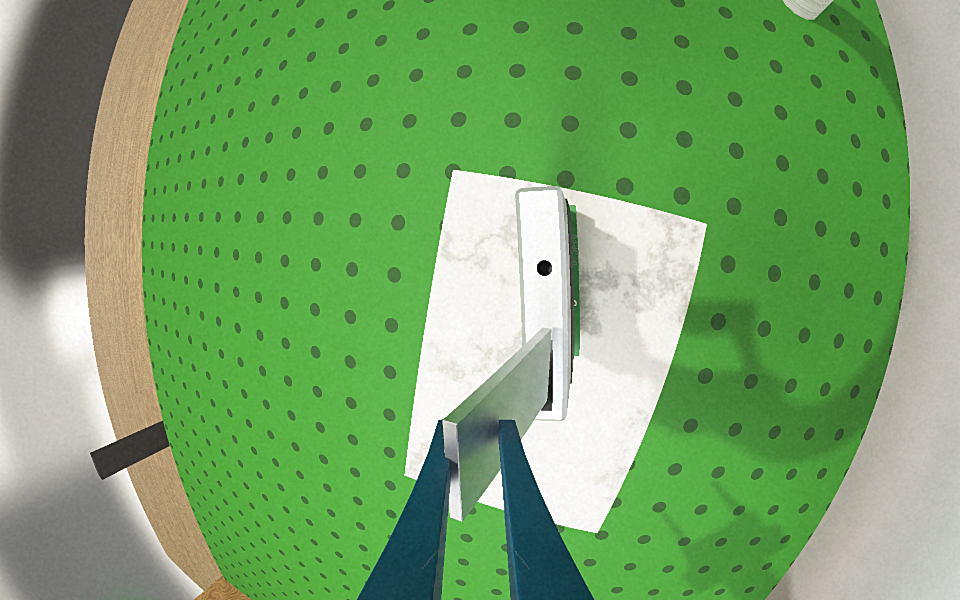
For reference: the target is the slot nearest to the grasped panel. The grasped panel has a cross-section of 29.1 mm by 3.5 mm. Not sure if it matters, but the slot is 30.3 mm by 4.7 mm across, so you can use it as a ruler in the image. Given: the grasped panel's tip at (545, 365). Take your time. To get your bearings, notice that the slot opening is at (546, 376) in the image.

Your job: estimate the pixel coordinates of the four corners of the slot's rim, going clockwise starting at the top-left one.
(540, 339), (552, 339), (552, 411), (541, 410)
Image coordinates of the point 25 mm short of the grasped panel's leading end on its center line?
(521, 394)
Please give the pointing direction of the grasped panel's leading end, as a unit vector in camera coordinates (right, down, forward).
[0.44, -0.21, 0.87]
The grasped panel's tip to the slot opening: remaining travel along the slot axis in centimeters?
0.79 cm
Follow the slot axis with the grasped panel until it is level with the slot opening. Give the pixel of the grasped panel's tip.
(547, 358)
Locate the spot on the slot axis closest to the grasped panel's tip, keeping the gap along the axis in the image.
(544, 384)
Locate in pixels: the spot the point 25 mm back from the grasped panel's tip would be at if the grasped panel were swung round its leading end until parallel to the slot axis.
(536, 391)
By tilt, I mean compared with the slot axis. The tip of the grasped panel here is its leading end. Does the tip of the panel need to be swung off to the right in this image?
No.
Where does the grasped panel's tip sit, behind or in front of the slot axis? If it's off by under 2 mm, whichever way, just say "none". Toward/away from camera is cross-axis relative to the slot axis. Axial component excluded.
in front
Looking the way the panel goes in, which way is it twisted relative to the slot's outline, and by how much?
Clockwise, 4°
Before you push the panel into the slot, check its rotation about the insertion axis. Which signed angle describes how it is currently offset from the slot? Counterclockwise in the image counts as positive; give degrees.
-4°
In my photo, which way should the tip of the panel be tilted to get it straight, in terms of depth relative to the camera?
Away from the camera
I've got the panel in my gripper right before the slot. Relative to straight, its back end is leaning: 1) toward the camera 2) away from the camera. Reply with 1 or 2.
2
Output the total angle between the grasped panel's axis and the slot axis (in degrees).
12
